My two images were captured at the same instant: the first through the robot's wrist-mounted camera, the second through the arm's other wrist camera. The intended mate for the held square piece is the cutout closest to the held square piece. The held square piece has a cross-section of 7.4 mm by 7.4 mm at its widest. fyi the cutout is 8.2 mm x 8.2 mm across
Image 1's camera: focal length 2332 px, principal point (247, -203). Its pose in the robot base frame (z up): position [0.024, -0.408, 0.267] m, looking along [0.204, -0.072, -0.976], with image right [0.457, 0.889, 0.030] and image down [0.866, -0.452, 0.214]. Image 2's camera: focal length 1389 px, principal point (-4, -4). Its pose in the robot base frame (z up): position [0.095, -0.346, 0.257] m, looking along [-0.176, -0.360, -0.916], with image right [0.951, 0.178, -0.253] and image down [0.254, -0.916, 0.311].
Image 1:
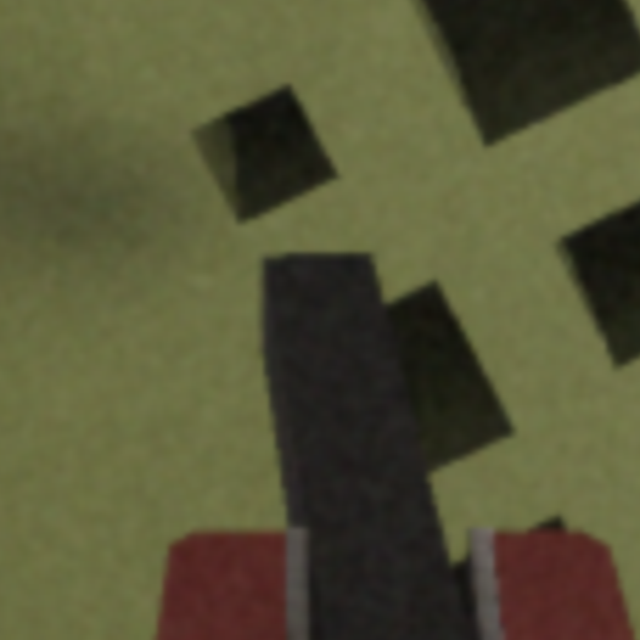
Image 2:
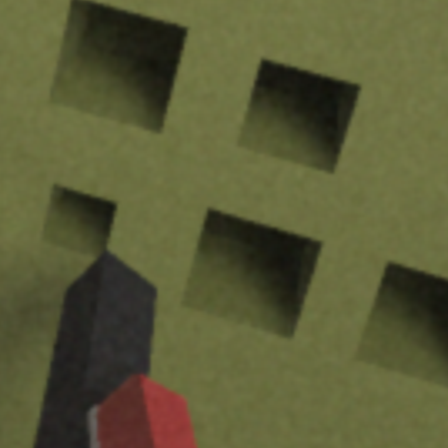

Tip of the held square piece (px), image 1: (315, 298)
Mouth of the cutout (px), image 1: (264, 154)
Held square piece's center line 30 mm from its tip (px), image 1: (370, 571)
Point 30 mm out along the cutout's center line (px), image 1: (282, 336)
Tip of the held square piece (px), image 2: (111, 287)
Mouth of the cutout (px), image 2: (78, 222)
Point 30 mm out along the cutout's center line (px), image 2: (20, 356)
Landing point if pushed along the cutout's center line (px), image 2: (129, 236)
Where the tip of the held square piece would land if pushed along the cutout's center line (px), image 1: (305, 227)
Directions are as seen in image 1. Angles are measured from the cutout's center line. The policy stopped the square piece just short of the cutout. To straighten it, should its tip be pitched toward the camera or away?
Its tip should be pitched away from the camera.
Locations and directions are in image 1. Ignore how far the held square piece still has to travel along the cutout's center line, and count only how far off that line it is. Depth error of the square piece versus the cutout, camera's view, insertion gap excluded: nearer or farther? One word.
farther
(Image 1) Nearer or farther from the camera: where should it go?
nearer
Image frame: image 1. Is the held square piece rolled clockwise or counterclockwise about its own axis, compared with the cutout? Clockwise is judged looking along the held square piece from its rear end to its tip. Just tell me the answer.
Clockwise
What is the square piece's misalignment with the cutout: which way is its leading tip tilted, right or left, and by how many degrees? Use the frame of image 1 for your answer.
Left, 2 degrees
